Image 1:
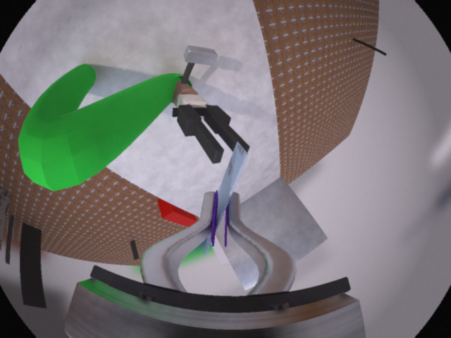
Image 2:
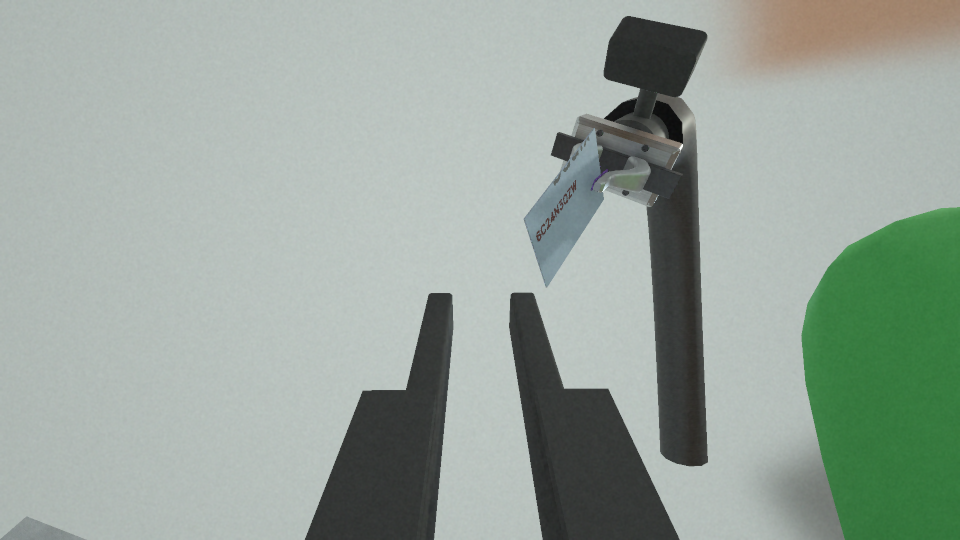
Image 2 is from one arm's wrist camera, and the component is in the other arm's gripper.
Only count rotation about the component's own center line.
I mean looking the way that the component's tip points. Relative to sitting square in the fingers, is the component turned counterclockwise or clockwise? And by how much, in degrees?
Clockwise, 20.0°

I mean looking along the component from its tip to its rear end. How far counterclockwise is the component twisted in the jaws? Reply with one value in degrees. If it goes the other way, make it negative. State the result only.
20.0

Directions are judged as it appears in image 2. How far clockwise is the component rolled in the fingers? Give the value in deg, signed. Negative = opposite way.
-20.0
